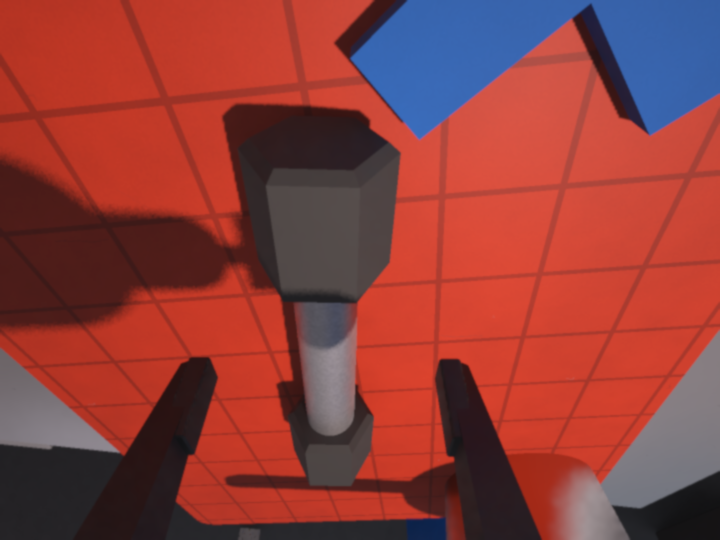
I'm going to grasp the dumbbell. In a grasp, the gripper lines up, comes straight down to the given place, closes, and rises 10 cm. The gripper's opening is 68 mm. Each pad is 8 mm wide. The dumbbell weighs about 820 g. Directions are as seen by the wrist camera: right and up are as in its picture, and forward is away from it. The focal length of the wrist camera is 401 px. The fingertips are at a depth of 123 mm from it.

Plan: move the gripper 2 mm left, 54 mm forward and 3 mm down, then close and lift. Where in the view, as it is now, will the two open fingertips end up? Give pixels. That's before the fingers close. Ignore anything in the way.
(254, 344) and (408, 346)

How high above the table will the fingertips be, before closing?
14 mm

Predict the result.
It's held firmly, and lifts cleanly.

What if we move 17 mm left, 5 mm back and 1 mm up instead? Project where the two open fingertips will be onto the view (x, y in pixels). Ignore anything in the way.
(150, 368) and (380, 369)

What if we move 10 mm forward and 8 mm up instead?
(226, 337) and (430, 338)

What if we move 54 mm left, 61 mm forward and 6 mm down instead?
(144, 347) and (292, 348)

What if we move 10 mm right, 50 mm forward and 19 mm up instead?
(280, 294) and (437, 295)

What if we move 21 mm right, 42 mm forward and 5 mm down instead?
(303, 355) and (469, 356)

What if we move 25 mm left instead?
(133, 367) and (354, 368)

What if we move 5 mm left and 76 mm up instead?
(198, 119) and (420, 121)

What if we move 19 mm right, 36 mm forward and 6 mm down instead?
(294, 361) and (466, 362)
